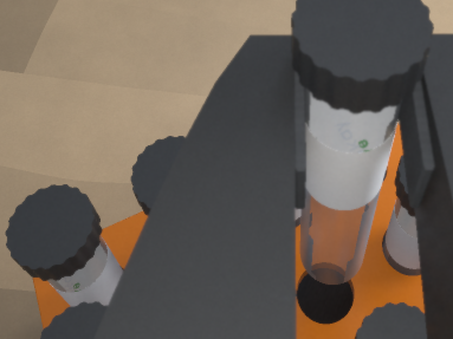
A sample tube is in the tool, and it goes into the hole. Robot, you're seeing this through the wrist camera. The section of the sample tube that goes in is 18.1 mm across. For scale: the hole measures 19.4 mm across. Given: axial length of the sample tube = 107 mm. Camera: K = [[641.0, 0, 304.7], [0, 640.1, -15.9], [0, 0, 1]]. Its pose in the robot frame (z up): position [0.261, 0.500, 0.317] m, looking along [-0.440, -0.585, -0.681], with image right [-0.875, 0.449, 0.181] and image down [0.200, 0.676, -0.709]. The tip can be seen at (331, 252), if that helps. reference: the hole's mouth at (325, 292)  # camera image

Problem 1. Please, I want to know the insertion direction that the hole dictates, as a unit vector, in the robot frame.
[-0.19, 0.00, -0.98]
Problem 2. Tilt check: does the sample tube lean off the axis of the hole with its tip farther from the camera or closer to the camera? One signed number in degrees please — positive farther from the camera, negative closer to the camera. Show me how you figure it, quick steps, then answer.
Tip at (331, 252)
50 mm back along its center line: (341, 175)
If it were straight, that would be at (341, 175)
The difference has a component of 0.0 px farther from the camera
At about 4.18 px/mm, that's 0.0 / 4.18 = 0.0 mm
Its back end leans asin(0.0 / 50) = 0° that way
So: 0
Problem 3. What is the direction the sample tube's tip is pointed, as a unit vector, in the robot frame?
[-0.19, 0.00, -0.98]
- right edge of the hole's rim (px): (354, 297)
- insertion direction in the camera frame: [-0.01, 0.66, 0.75]
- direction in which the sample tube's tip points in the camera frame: [-0.01, 0.66, 0.75]
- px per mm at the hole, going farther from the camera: 3.2
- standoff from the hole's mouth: 42.3 mm
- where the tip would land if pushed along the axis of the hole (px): (325, 295)
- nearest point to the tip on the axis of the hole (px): (330, 248)
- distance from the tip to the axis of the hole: 1.1 mm
